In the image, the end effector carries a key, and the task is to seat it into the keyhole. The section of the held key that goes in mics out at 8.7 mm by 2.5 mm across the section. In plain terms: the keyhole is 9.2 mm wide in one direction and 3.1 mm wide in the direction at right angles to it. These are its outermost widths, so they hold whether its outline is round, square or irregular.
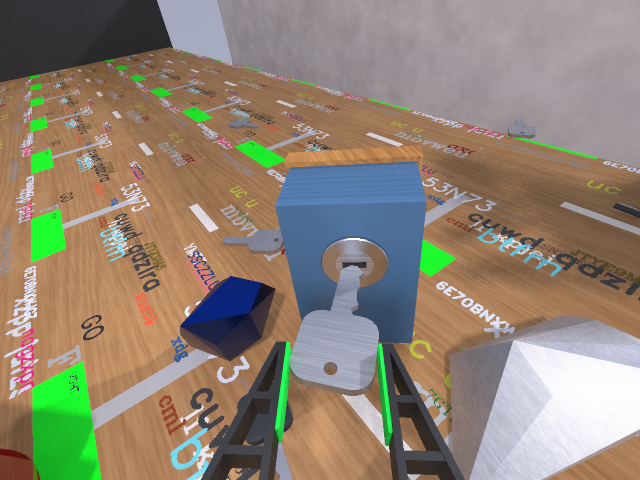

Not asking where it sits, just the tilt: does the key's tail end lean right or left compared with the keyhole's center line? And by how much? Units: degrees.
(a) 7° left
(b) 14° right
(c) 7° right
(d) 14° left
a

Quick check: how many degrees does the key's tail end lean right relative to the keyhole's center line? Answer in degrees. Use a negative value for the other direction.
-7

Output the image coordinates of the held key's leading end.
(354, 268)

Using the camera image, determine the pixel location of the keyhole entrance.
(354, 265)

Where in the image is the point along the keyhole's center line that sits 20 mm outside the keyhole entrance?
(352, 305)

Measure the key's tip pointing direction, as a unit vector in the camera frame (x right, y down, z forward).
[0.23, -0.63, 0.74]

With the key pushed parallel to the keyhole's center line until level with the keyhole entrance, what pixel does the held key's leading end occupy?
(354, 264)
